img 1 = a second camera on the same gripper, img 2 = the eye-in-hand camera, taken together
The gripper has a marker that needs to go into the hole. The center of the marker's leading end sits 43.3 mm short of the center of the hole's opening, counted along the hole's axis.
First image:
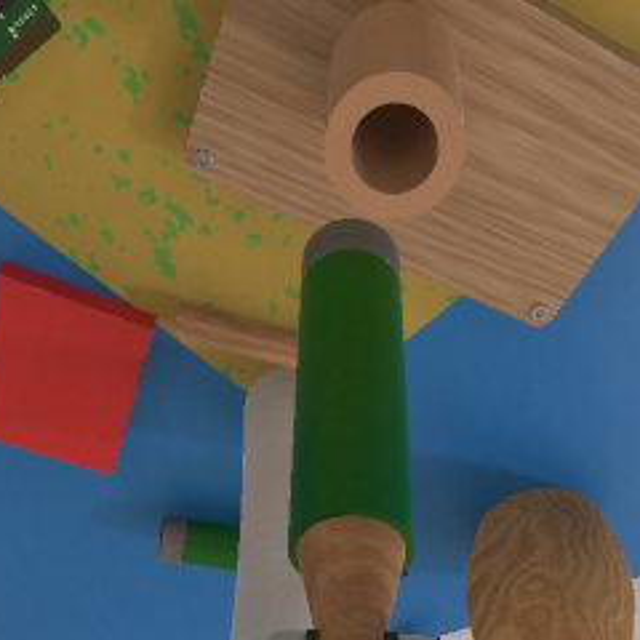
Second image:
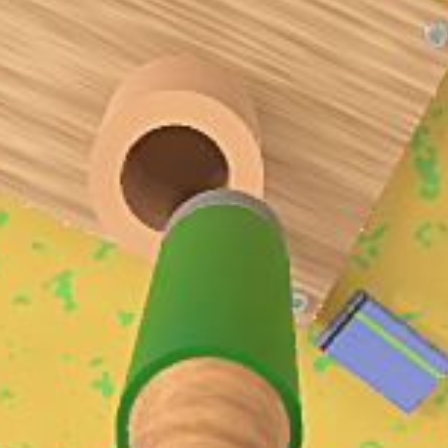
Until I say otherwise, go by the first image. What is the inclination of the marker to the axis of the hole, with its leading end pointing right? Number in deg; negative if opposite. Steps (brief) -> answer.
Leading end at [350, 261]
50 mm back along its center line: [351, 447]
If it were straight, that would be at [343, 438]
The difference has a component of 7.6 px right
At about 6.22 px/mm, that's 7.6 / 6.22 = 1.2 mm
Its tail end leans asin(1.2 / 50) = 1° that way, so its leading end points left
=> -1

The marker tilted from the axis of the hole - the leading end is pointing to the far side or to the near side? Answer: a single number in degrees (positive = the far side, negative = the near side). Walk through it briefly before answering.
If it were straight, the marker would be seen about 31° from end-on
It's seen about 33° from end-on
Its tail end leans 33 - 31 = 2° to the far side, so its leading end points to the near side
=> -2

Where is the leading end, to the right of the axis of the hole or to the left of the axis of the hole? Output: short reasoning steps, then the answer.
Leading end at [350, 261], hole at [394, 150]
Gap along the axis ≈ 43.3 mm
Pushed straight in, it lands at [355, 151]
Its miss has a component of 39.1 px left
Scale that way ≈ 4.51 px/mm
Offset = 39.1 / 4.51 = 8.7 mm
=> left

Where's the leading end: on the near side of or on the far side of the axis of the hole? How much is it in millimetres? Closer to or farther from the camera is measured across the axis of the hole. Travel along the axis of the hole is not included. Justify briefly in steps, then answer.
The first image: leading end at [350, 261], hole at [394, 150]
The second image: leading end at [224, 250], hole at [175, 180]
Let g be the gap along the axis, d the offset away from the first image's camera, and s the offset to the right in the first image
s ≈ -8.7 mm
In the first image it looks 18.4 mm out along the axis: 0.43 g + 0.9 d + 0.04 s = 18.4
In the second image it looks 9.1 mm out along the axis: 0.24 g - 0.96 d + 0.13 s = 9.1
Solving: g = 43.3 mm, d = 0.2 mm
=> far side, 0.2 mm
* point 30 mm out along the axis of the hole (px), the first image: [395, 223]
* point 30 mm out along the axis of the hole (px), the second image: [169, 227]
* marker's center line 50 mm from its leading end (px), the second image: [214, 362]
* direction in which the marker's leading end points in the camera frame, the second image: [0.04, -0.41, 0.91]
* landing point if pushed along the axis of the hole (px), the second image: [224, 179]
